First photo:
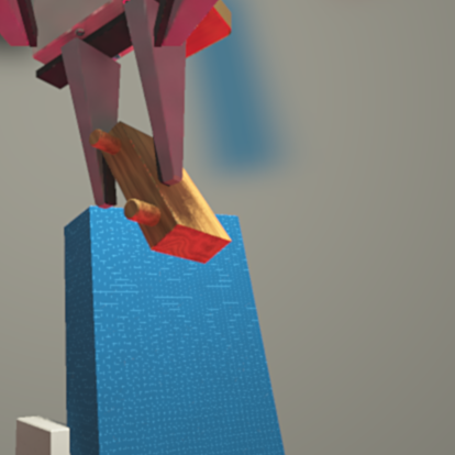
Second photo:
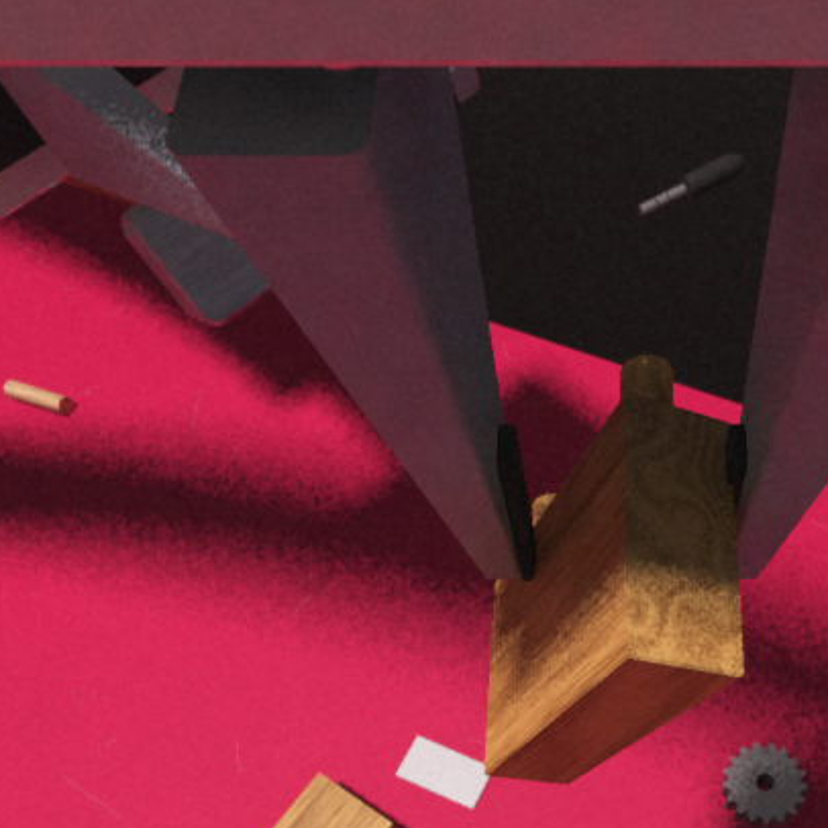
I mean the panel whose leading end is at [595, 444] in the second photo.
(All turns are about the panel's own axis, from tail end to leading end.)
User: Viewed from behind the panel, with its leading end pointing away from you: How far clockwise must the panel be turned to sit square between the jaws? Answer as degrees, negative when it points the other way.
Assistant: -24.4
